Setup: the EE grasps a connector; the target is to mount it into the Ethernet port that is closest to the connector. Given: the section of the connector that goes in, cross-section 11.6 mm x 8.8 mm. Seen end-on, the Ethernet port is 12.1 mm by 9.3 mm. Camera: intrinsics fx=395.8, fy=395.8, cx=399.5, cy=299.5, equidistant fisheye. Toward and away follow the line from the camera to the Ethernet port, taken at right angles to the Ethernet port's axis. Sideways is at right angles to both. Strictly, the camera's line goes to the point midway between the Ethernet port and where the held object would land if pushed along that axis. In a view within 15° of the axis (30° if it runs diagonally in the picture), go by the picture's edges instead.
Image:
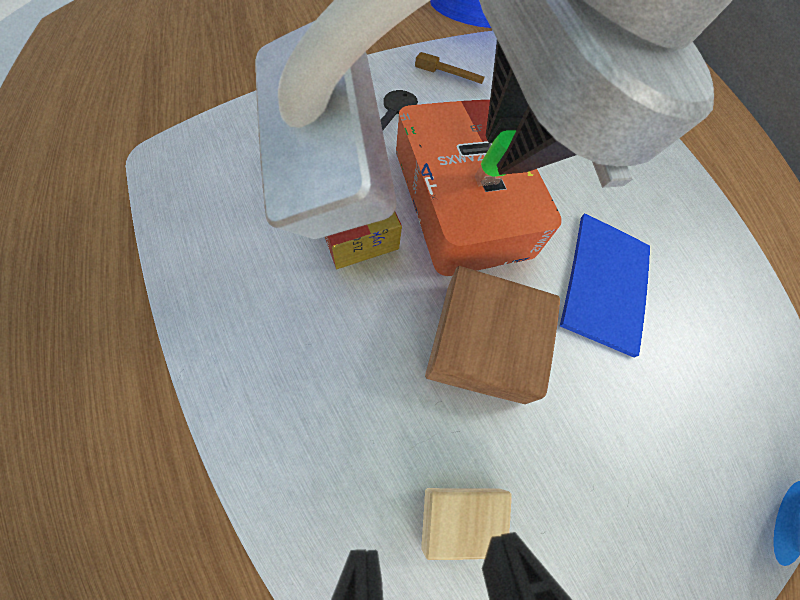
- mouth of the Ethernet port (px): [493, 184]
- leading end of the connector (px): [486, 179]
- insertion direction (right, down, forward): [-0.06, 0.36, 0.93]
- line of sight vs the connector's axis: 33.3 deg
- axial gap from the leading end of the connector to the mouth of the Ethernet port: 2 mm
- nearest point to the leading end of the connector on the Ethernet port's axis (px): [494, 182]
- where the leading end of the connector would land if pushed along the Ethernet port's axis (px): [485, 182]
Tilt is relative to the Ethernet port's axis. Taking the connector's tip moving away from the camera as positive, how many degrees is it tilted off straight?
9.0°
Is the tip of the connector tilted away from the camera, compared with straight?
Yes
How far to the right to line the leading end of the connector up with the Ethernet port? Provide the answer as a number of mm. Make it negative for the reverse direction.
+5
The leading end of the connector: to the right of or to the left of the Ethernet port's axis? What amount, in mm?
5 mm left
